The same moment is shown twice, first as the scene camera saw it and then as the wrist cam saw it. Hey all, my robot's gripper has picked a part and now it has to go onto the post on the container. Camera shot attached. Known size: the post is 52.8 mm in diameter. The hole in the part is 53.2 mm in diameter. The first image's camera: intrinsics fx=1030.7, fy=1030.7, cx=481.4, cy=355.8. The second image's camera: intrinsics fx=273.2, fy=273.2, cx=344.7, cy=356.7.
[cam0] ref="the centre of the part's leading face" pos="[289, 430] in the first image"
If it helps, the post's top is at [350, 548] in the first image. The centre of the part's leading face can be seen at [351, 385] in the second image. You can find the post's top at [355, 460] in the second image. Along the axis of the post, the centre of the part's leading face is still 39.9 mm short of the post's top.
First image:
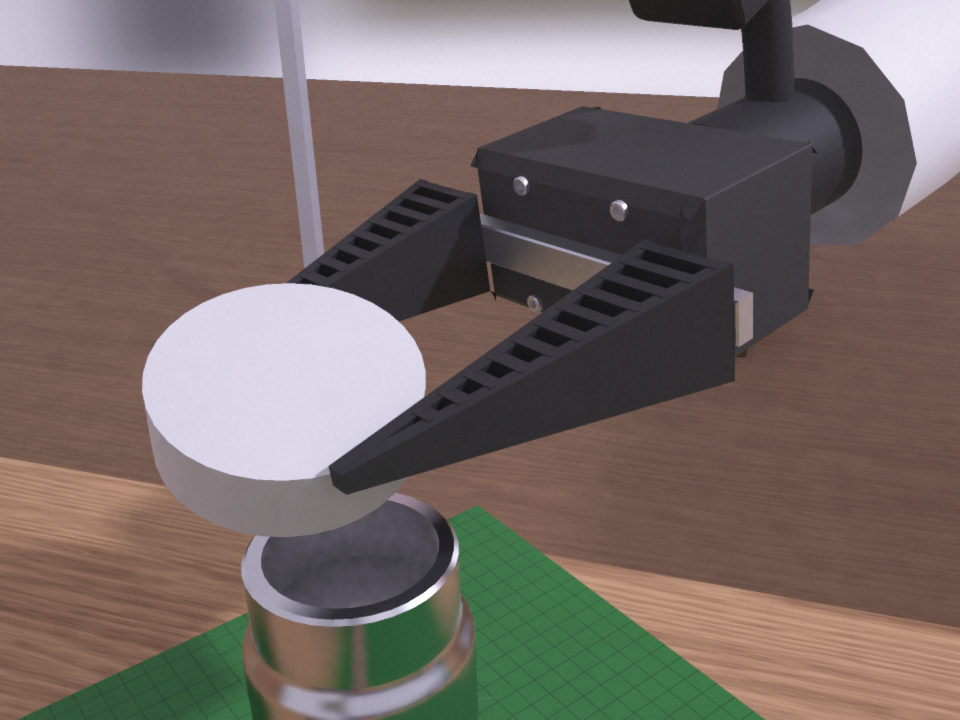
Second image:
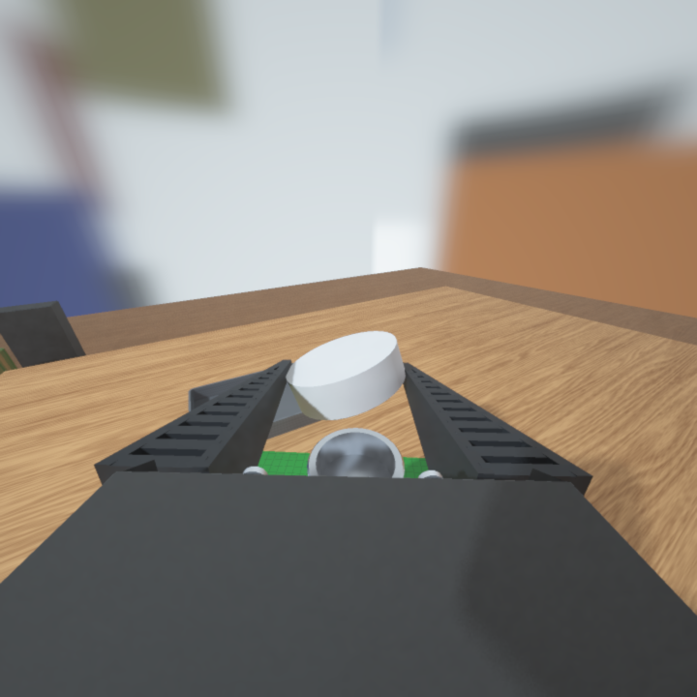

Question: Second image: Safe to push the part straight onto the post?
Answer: No. Swing the part's top 17° right and 5° toward the camera, pivoting on its leading end. Move the part 0.0017 m right and 0.0132 m toward the camera. Then push it straight on.
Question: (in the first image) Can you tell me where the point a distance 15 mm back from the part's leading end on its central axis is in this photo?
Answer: [287, 382]
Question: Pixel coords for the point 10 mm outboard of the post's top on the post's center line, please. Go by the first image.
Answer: [347, 515]
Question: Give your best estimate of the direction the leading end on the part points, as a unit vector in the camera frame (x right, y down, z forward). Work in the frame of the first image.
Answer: [-0.10, 0.72, 0.68]
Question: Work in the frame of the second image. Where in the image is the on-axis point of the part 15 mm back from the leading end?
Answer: [341, 360]
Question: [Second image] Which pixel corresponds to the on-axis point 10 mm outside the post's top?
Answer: [355, 446]
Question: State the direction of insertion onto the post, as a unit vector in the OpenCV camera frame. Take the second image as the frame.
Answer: [0.02, 0.89, 0.46]
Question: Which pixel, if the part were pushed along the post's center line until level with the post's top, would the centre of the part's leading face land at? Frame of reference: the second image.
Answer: [352, 442]
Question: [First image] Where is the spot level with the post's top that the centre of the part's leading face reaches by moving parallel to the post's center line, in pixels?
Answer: [308, 575]
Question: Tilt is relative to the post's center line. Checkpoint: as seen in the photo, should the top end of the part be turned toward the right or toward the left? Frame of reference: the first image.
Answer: left
